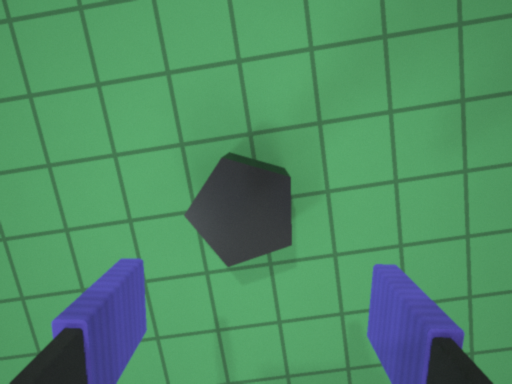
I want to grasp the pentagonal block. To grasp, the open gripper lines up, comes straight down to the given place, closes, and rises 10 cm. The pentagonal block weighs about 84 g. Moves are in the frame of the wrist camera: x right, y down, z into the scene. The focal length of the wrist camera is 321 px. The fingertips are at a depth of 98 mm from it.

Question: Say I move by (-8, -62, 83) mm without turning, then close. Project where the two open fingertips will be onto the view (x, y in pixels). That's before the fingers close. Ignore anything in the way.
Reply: (181, 137) and (303, 140)

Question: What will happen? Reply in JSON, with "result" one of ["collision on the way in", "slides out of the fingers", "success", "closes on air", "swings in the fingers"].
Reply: {"result": "slides out of the fingers"}
